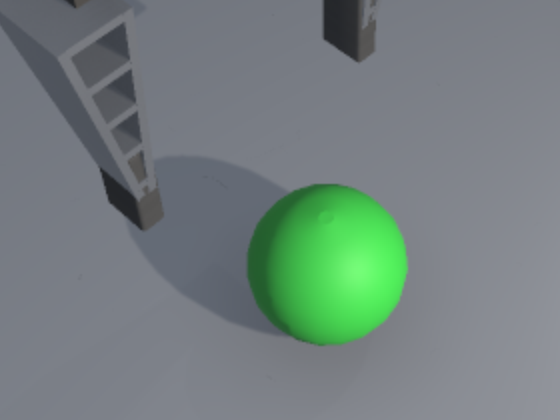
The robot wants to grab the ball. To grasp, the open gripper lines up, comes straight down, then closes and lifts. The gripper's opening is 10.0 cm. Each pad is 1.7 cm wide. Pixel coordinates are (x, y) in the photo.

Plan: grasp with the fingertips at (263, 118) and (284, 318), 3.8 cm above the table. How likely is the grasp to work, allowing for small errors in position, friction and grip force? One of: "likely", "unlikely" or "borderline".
borderline
